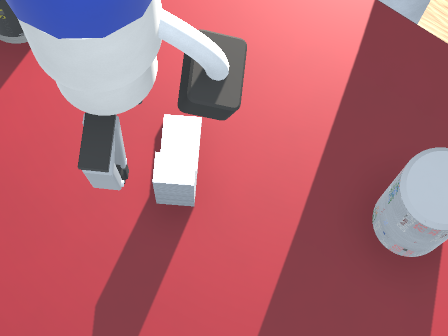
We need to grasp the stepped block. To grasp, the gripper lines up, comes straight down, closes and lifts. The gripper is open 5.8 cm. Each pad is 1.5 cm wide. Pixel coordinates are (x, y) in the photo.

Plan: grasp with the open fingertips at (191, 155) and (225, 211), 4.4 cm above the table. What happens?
It slips out as the fingers close.
